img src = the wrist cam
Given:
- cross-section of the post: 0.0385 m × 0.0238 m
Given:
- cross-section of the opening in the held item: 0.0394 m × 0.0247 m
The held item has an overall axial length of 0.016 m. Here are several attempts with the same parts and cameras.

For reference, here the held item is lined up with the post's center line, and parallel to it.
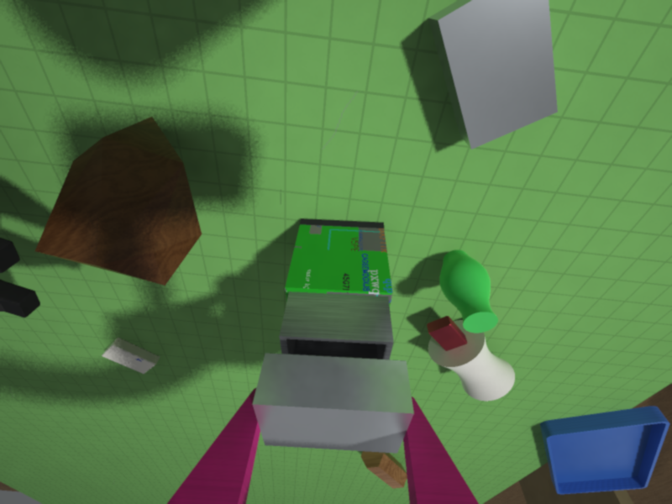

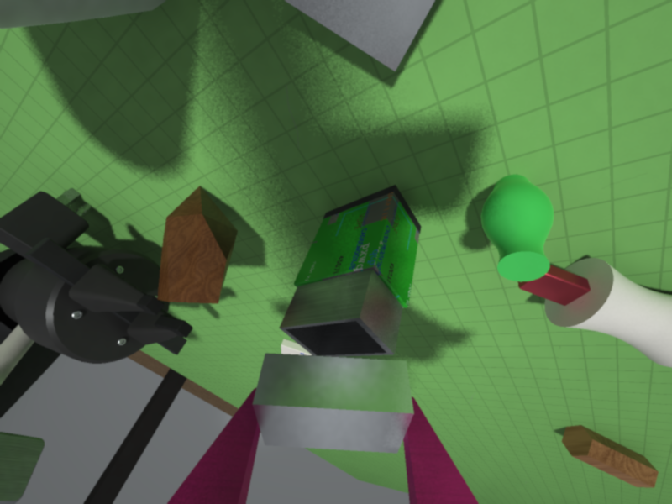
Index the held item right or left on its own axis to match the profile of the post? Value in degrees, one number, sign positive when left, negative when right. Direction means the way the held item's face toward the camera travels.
+36.4

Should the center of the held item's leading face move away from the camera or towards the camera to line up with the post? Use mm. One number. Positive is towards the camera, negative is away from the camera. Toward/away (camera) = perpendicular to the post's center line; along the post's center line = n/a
-1.7

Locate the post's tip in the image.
(334, 340)

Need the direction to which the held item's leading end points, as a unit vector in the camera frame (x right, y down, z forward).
[0.04, -0.63, 0.77]

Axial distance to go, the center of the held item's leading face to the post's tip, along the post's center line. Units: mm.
14.4 mm

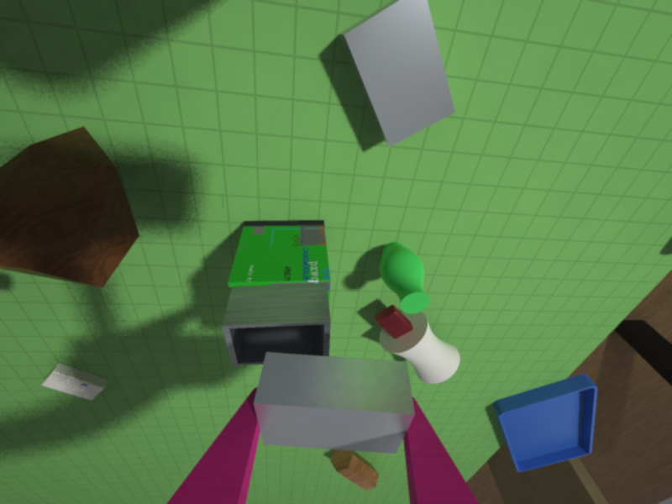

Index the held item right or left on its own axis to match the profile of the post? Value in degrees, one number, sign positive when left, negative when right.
+0.8

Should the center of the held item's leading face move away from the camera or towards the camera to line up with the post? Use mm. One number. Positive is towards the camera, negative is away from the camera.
-1.8

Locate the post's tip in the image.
(279, 344)

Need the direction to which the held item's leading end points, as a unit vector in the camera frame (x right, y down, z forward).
[0.04, -0.63, 0.77]

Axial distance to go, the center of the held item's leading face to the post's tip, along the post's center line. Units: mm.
17.1 mm

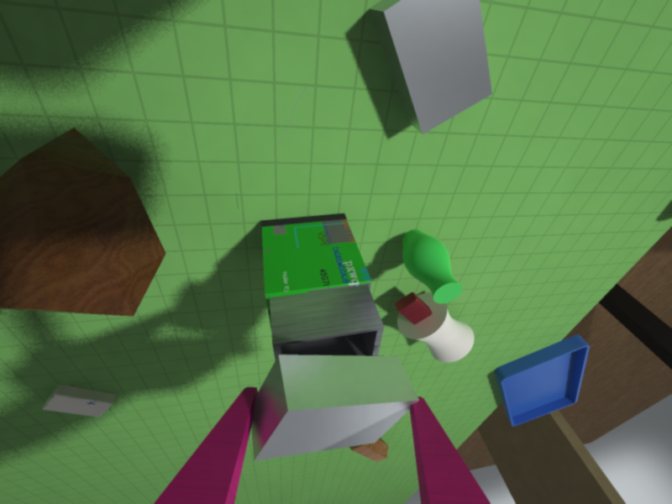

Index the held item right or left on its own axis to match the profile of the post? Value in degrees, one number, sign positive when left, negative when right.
+24.1

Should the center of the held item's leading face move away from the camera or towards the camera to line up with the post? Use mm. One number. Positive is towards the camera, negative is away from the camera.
-0.4

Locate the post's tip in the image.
(329, 354)

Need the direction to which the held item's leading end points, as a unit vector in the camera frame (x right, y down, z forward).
[-0.28, -0.63, 0.72]

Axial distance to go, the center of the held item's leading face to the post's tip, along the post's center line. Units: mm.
9.4 mm

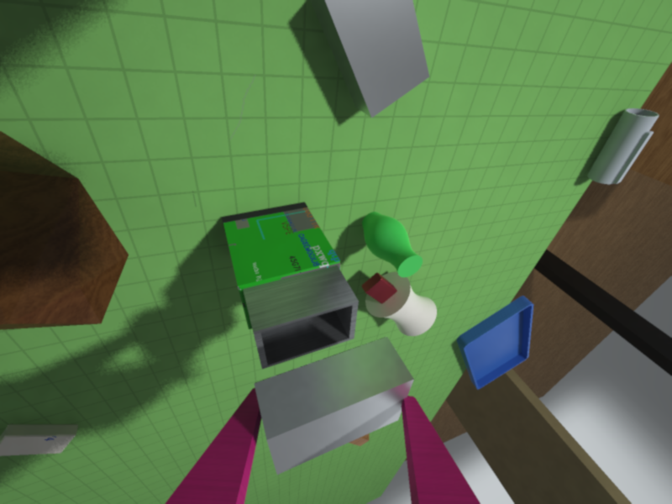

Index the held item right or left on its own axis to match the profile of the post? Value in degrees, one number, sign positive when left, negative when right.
+0.1

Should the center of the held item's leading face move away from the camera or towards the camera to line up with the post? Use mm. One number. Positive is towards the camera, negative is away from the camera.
+2.0

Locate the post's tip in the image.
(309, 335)

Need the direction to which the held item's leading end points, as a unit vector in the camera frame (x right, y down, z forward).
[-0.38, -0.61, 0.69]

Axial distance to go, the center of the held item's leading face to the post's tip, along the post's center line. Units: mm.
17.6 mm

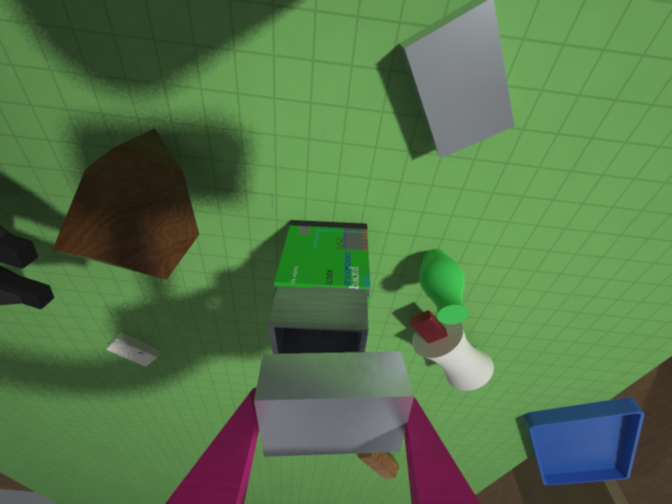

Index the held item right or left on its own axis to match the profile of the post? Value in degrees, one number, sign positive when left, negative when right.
0.0

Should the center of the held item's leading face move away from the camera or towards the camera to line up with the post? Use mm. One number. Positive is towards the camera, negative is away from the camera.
-7.8

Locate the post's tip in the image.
(318, 345)

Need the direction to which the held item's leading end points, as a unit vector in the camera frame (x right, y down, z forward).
[-0.05, -0.52, 0.85]

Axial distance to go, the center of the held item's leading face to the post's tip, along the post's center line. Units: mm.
19.2 mm
